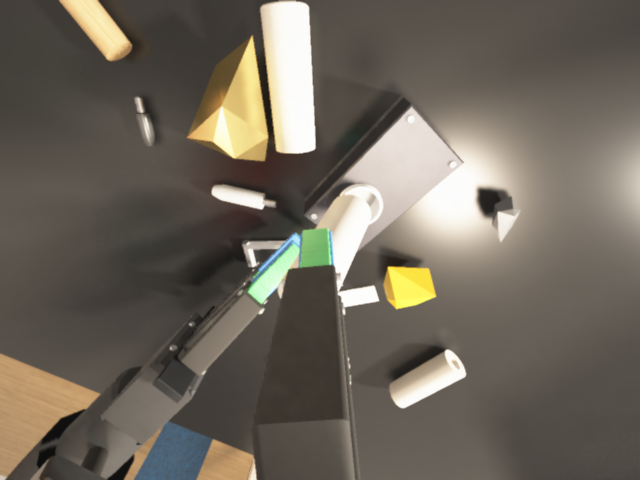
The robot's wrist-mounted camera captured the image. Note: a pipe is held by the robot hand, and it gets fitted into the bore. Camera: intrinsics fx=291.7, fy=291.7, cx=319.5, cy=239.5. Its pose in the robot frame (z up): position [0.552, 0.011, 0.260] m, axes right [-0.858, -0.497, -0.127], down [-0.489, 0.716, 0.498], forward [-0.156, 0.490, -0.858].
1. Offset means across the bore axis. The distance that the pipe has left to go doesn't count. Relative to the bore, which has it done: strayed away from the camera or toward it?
toward
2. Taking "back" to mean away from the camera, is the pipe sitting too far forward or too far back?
too far forward
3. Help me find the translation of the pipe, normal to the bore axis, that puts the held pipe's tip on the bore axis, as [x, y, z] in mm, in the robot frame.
[-6.4, -2.4, -0.8]
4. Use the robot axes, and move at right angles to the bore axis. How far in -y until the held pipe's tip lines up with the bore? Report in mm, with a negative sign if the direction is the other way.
2
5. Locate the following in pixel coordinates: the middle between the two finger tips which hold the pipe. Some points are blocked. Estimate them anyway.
(320, 264)
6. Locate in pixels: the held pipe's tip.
(350, 212)
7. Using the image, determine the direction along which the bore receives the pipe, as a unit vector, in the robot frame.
[0.14, -0.03, -0.99]
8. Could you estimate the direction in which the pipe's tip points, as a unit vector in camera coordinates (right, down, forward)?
[0.36, -0.59, 0.72]
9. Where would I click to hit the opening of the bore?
(360, 207)
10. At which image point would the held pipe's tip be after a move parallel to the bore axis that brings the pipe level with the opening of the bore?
(350, 206)
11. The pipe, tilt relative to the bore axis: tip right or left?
Right
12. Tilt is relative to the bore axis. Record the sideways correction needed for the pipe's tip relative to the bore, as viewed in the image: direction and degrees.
Left, 20°
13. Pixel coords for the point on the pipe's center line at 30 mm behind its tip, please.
(335, 239)
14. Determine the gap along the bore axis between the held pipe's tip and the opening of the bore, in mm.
8 mm
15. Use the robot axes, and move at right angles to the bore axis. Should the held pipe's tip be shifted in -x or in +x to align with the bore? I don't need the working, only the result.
-x
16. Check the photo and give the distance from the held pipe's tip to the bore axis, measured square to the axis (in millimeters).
7 mm
